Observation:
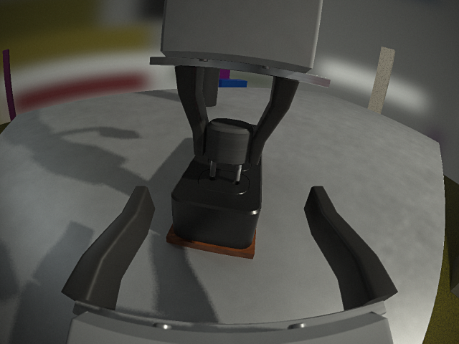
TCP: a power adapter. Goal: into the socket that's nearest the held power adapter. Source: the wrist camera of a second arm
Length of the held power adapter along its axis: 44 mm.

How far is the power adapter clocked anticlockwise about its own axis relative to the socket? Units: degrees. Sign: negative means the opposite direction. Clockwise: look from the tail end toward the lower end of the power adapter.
0
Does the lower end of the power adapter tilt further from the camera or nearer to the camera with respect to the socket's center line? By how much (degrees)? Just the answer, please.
0°
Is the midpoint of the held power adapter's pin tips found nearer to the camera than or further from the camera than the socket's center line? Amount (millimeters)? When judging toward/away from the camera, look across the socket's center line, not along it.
0.3 mm further
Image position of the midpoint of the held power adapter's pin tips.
[224, 178]
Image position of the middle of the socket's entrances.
[224, 180]
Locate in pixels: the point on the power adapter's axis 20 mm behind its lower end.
[227, 154]
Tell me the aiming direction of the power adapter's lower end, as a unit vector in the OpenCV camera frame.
[-0.11, 0.86, 0.50]
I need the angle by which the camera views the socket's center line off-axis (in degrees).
57
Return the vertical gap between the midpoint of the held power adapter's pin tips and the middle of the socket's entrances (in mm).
2.2
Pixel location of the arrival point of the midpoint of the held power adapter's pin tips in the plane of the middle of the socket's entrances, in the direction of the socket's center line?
[224, 180]
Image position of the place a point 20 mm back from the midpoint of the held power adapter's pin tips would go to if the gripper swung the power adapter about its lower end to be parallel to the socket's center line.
[227, 155]
